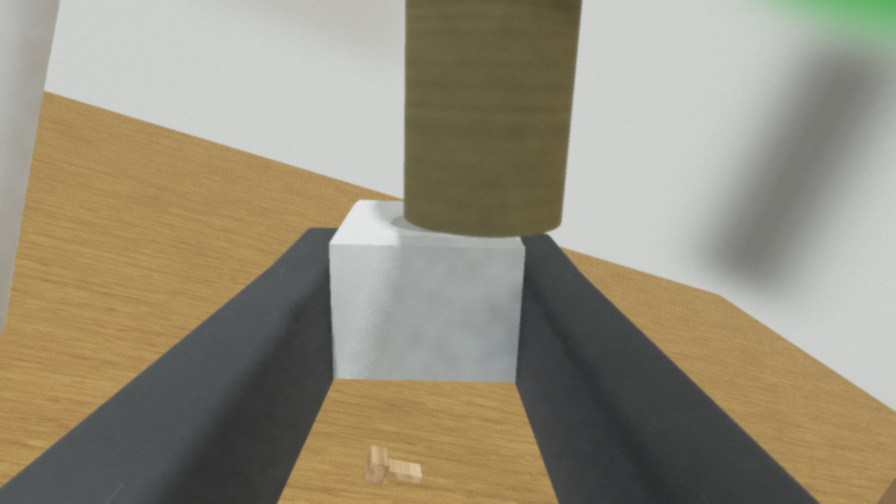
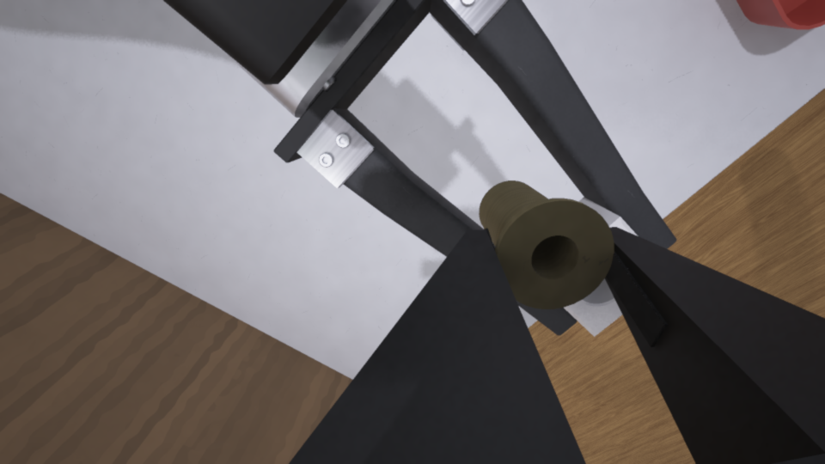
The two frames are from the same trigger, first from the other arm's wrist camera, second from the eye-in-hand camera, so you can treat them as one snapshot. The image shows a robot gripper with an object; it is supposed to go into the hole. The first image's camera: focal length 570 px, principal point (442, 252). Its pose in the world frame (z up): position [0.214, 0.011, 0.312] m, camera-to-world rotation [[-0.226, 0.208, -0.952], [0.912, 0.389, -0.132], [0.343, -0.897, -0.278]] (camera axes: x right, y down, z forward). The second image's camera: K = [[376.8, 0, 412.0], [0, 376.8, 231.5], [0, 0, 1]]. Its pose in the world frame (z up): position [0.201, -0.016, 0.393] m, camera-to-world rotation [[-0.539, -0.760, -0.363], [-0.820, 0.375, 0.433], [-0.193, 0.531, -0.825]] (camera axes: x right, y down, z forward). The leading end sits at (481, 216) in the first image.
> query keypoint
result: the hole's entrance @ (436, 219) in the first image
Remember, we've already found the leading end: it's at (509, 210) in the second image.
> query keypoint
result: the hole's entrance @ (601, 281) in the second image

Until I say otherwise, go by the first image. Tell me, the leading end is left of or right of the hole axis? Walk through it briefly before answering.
Leading end at (481, 216), hole at (436, 219)
Gap along the axis ≈ 12.0 mm
Pushed straight in, it lands at (476, 319)
Its miss has a component of 40.7 px right
Scale that way ≈ 6.6 px/mm
Offset = 40.7 / 6.6 = 6.2 mm
Answer: Right

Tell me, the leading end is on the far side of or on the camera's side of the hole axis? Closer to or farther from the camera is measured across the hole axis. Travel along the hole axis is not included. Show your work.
The first image: leading end at (481, 216), hole at (436, 219)
The second image: leading end at (509, 210), hole at (601, 281)
Let g be the gap along the axis, d the offset away from the first image's camera, and s the offset to the right in the first image
s ≈ 6.2 mm
In the first image it looks 0.5 mm out along the axis: 0.97 g + 0.24 d - 0.01 s = 0.5
In the second image it looks -28.8 mm out along the axis: 0.62 g + 0.79 d - 0.06 s = -28.8
Solving: g = 11.8 mm, d = -45.2 mm
Answer: Camera's side
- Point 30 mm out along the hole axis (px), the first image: (441, 52)
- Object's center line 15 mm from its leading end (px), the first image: (489, 69)
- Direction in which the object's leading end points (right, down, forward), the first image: [-0.03, 0.95, 0.30]
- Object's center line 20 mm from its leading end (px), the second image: (533, 235)
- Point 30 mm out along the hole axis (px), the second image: (660, 334)
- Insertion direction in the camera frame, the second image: [-0.03, -0.33, 0.94]
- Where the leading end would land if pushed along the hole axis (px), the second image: (498, 199)

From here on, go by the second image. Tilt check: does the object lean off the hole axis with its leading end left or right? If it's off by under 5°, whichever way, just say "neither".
neither

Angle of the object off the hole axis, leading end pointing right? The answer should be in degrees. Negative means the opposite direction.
0
